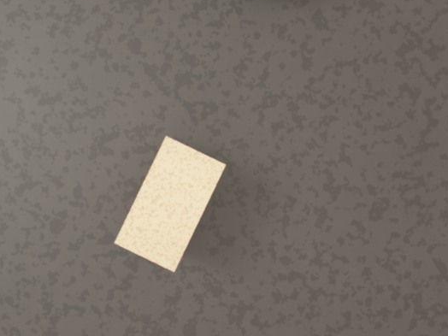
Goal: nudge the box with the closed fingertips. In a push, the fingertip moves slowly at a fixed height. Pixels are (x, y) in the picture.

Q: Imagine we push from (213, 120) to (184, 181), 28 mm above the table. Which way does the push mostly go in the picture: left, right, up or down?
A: down

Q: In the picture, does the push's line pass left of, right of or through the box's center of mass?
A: Through it

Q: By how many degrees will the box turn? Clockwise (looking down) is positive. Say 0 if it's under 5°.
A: 0
